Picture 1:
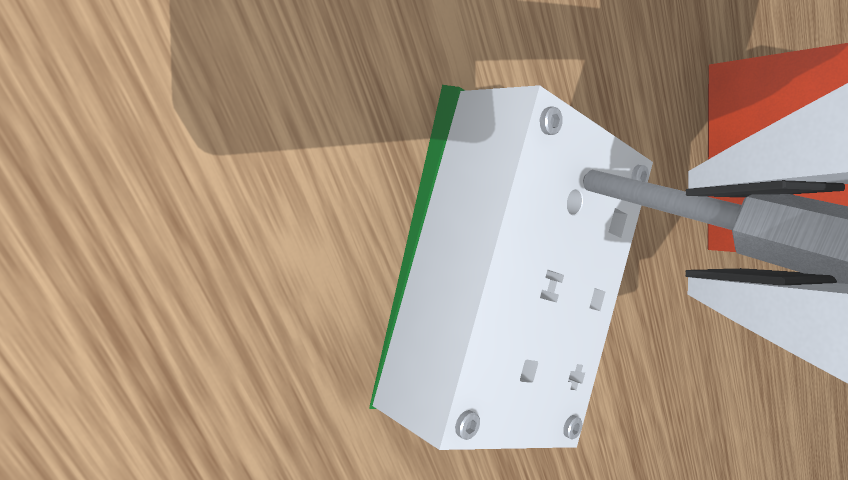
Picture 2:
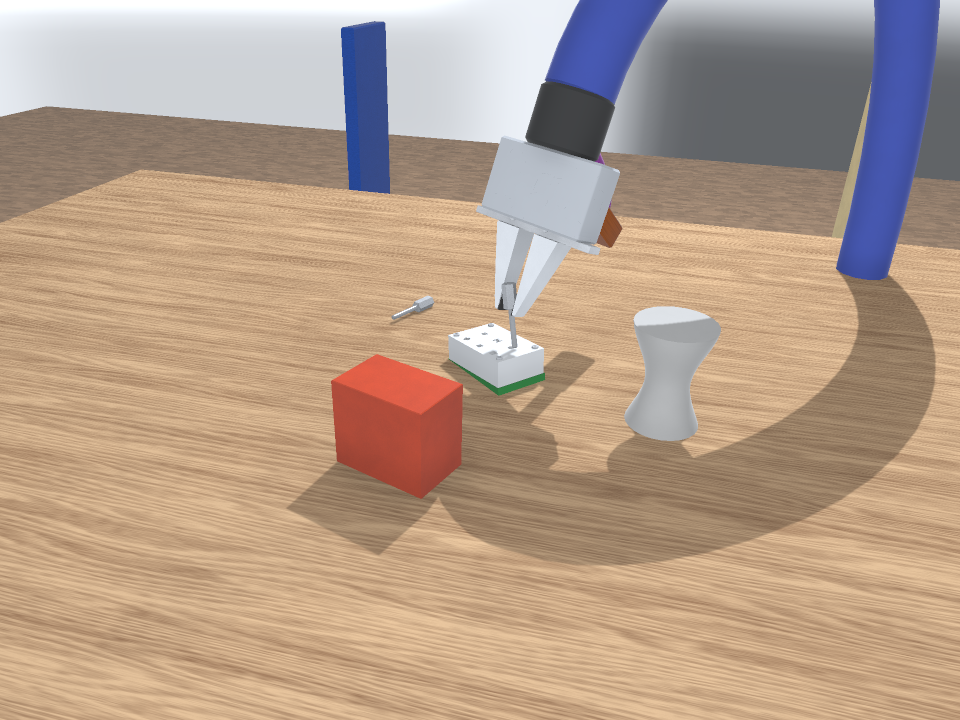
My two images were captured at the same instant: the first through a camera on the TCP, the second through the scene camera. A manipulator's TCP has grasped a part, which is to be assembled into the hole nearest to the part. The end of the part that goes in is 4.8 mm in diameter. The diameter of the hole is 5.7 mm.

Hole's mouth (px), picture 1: (575, 202)
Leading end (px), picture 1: (587, 179)
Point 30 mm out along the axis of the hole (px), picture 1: (708, 218)
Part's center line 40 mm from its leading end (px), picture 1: (775, 227)
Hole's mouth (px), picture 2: (510, 347)
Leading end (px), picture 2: (514, 347)
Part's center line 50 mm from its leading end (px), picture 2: (509, 291)
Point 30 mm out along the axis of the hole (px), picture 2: (510, 315)
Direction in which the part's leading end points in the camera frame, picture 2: [0.11, 0.95, 0.31]
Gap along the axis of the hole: 0.2 cm
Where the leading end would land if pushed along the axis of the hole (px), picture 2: (514, 349)
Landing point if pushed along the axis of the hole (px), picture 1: (581, 178)
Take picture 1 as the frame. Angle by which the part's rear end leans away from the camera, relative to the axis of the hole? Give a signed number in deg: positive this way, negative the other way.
-1
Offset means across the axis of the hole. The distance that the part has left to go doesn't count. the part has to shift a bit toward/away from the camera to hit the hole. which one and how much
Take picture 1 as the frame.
toward, 1 mm
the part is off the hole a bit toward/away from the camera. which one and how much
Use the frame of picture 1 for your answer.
away, 1 mm
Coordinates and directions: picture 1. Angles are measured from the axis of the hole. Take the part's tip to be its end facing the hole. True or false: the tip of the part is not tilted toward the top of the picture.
False
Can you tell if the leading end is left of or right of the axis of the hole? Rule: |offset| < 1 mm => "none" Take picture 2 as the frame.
Right
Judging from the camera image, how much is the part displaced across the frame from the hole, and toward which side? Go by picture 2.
3 mm toward the right
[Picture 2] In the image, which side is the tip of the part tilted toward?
Right
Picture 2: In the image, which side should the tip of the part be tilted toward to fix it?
Left
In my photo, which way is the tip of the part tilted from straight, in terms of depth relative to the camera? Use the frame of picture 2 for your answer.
Toward the camera
